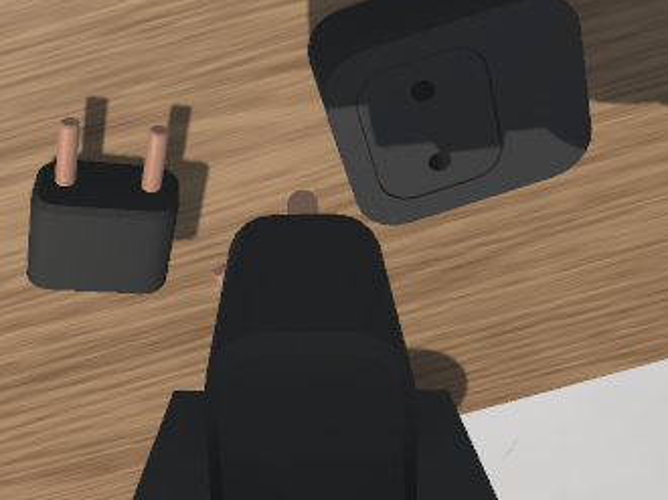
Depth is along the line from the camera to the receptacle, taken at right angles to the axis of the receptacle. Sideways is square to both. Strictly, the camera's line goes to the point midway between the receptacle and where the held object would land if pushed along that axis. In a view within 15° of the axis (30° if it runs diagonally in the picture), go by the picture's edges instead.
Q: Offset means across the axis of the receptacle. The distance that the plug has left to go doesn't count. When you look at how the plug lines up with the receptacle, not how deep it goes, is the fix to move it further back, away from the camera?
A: Yes

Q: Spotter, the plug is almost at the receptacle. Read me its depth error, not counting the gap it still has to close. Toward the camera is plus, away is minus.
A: +18.8 mm

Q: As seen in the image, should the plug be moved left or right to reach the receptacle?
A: Right

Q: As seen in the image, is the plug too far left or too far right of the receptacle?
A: Too far left

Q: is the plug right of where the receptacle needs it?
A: no

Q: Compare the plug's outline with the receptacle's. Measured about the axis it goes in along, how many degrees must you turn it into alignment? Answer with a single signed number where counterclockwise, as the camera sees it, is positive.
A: +15.6 degrees

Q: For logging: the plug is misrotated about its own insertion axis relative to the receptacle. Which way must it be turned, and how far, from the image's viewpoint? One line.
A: counterclockwise 15.6 degrees

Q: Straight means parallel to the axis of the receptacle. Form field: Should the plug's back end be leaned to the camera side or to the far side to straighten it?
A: The back end should be leaned 18.3° to the far side.

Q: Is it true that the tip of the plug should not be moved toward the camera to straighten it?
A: No

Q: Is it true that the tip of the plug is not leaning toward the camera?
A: Yes

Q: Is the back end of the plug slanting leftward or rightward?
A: It slants leftward.
